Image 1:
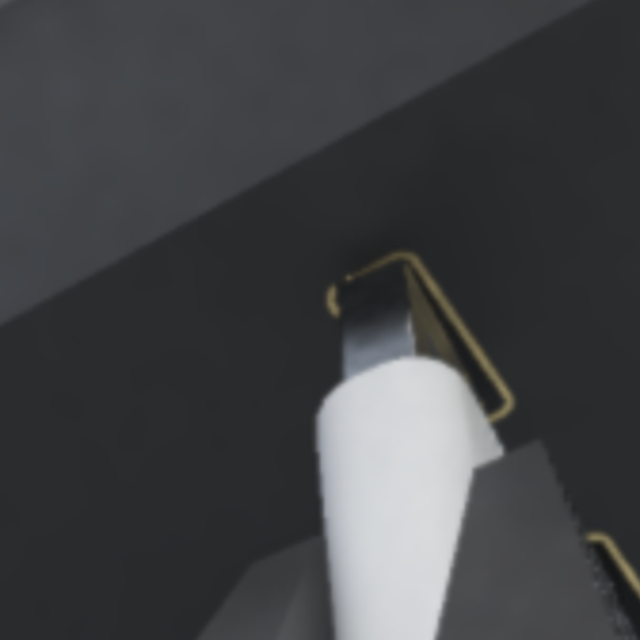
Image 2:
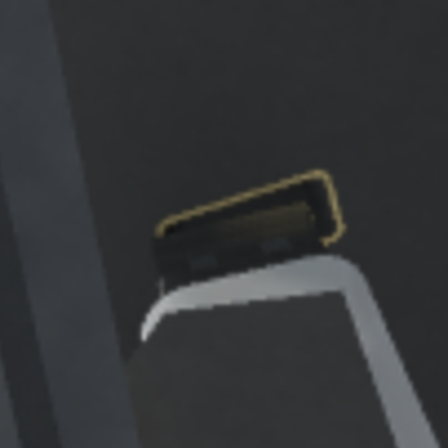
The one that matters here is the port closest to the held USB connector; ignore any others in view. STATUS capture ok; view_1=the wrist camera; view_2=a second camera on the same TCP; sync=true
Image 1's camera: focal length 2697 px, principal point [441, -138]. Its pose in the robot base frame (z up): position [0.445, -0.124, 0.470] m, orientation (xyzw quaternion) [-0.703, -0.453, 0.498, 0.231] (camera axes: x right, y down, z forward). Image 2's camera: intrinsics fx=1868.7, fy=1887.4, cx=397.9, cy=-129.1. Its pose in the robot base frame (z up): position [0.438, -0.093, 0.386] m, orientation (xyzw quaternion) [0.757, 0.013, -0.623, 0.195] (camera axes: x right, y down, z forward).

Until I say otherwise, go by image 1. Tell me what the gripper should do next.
Roll the held USB connector 5° counterclockwise, as seen from its tail end. Shift the held USB connector 0.6 mm right and 1.5 mm to the far side. Then push it straight in.
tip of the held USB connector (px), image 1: [409, 345]
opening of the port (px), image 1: [420, 350]
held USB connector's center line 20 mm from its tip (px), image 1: [441, 563]
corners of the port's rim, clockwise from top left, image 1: [329, 295], [406, 253], [510, 405], [435, 444]
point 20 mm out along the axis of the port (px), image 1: [453, 566]
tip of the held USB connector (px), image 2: [233, 245]
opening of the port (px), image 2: [251, 229]
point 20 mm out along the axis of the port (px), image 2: [296, 365]
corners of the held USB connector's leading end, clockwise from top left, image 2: [148, 236], [306, 199], [315, 253], [159, 290]
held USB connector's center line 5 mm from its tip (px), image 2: [242, 276]
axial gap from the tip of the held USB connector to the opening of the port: 1.5 mm
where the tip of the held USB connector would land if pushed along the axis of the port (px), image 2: [230, 236]
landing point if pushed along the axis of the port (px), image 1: [407, 331]
